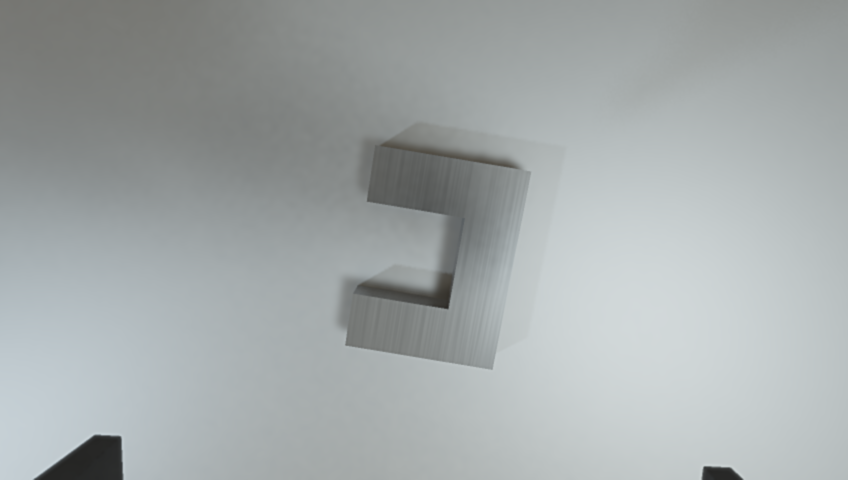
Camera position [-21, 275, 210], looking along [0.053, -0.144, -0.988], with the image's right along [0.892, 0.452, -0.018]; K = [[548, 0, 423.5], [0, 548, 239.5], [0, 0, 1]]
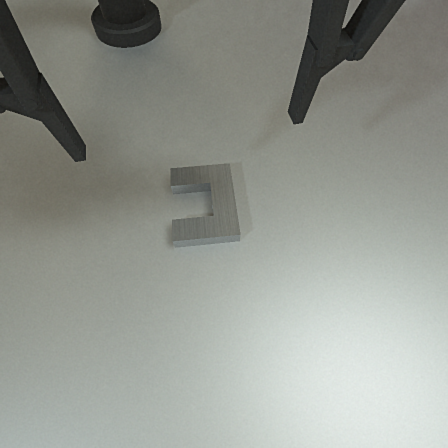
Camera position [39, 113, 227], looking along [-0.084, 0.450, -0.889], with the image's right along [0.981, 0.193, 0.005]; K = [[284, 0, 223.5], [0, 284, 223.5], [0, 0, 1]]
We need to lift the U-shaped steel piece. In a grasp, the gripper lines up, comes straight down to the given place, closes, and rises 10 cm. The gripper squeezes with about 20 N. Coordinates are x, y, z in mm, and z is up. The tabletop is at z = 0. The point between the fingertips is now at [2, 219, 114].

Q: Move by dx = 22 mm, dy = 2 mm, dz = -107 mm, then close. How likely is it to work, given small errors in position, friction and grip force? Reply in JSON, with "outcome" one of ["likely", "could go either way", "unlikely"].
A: {"outcome": "likely"}

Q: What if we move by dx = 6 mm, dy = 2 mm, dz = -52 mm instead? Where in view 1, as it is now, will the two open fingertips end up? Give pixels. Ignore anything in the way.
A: [245, 365] and [633, 384]
